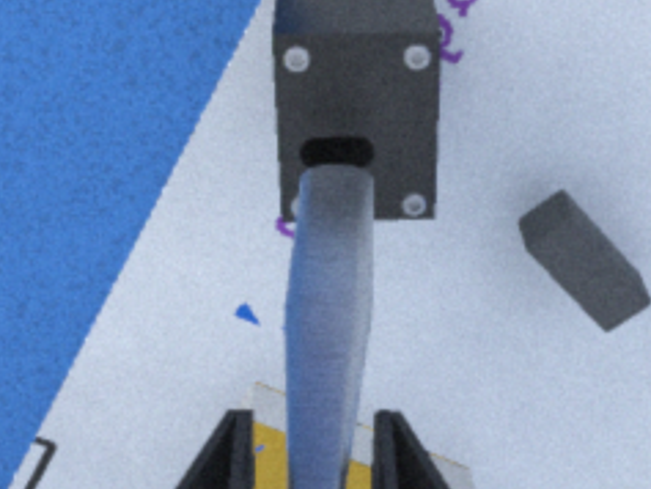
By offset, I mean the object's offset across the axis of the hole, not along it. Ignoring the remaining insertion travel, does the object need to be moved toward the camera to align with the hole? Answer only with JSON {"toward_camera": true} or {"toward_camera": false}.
{"toward_camera": false}
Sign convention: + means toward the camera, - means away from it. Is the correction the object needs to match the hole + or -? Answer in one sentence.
The correction is -.
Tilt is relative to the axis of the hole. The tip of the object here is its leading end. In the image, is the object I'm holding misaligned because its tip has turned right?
Yes
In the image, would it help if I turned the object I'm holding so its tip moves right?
No
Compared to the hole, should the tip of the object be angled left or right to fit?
Left.
